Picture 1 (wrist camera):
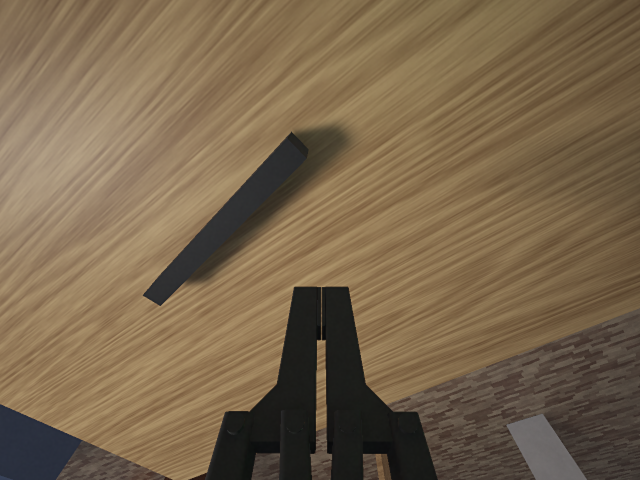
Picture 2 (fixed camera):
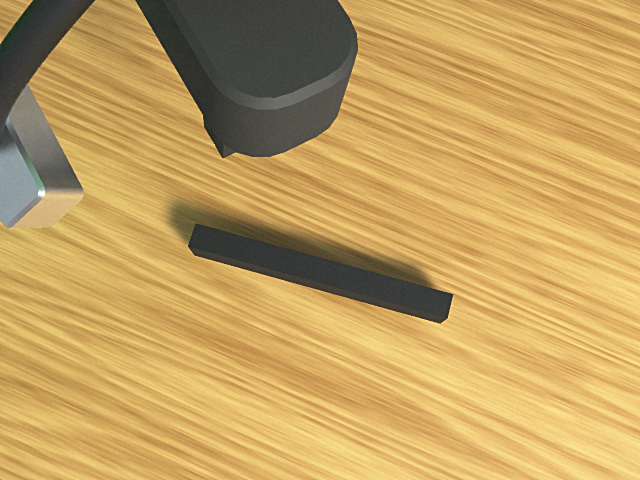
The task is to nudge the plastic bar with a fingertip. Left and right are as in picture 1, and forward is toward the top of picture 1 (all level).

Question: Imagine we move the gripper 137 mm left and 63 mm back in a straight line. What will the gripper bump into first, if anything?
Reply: Nothing
